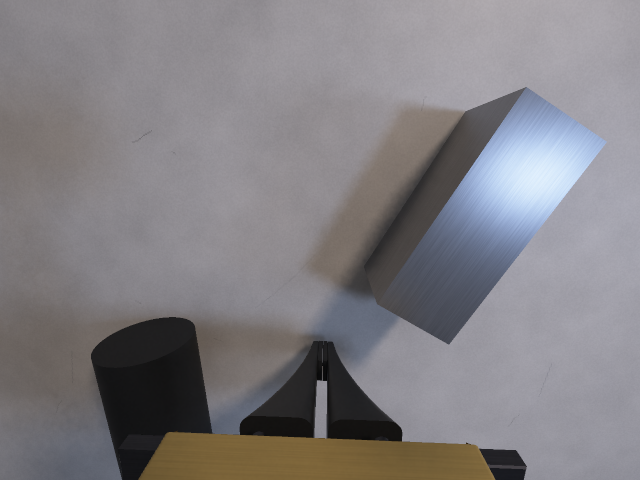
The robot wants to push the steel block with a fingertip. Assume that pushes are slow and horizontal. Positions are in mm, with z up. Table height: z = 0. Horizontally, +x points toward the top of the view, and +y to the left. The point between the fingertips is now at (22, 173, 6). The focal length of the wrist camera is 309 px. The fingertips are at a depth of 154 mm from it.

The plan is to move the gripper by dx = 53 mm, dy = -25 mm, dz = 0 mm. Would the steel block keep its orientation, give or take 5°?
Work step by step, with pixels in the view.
The push goes from (322, 350) to (378, 247).
In the view, it goes mostly up.
The center of mass is at (457, 218). Projected to the push's height, it's at (443, 212).
The push's line passes left of the center of mass.
Pushing up, left of the center of mass, turns it clockwise.
Answer: No.

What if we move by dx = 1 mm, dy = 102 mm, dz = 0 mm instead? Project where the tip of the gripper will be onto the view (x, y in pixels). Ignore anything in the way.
(120, 345)
